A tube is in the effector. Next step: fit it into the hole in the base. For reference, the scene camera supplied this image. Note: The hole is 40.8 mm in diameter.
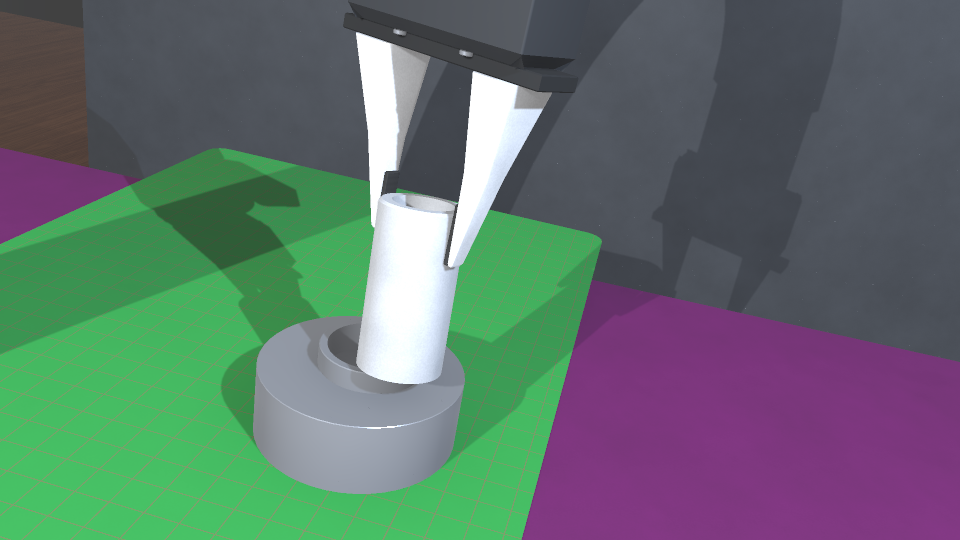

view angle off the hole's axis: 60 deg
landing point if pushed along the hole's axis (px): [398, 371]
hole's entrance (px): [373, 345]

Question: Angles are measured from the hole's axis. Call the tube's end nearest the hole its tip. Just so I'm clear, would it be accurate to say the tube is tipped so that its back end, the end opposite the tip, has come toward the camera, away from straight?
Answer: No

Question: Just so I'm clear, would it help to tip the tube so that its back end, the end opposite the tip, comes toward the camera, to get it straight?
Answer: Yes

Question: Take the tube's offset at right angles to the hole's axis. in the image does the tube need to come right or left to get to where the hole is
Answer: left
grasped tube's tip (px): [399, 365]
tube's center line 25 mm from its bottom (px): [407, 311]

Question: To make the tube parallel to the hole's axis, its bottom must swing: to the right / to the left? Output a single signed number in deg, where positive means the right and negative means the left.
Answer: 1

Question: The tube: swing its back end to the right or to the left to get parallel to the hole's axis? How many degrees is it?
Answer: 1 deg left
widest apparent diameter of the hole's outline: 90 px
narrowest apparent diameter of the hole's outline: 46 px

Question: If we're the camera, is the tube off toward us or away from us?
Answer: toward us

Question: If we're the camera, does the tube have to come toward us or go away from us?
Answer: away from us
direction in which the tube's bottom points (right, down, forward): [-0.17, 0.95, 0.26]
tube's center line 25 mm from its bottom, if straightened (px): [406, 314]
